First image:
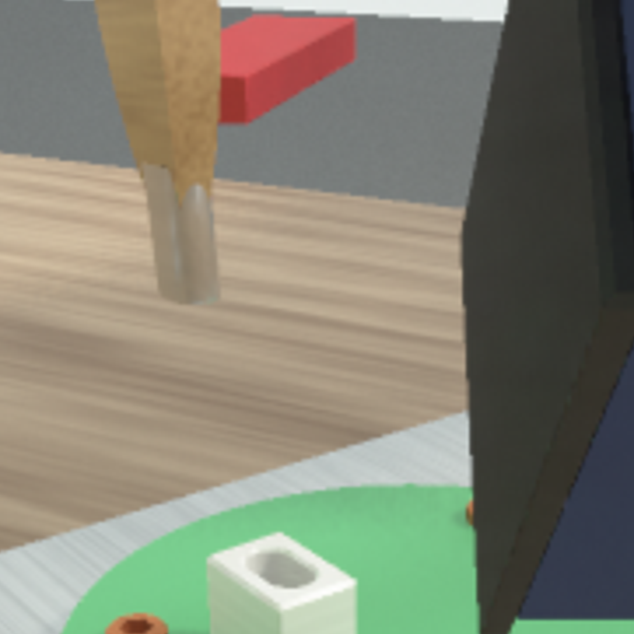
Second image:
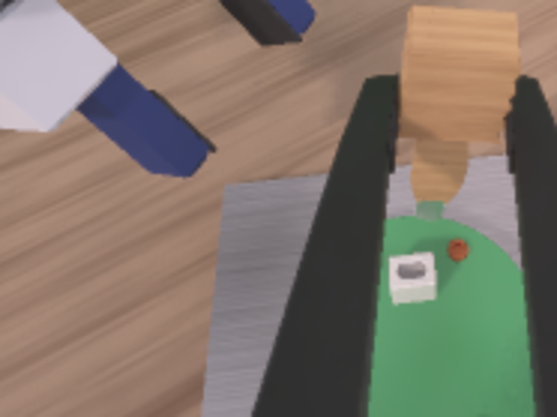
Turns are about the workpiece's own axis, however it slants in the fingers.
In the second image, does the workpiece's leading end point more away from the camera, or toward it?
Away
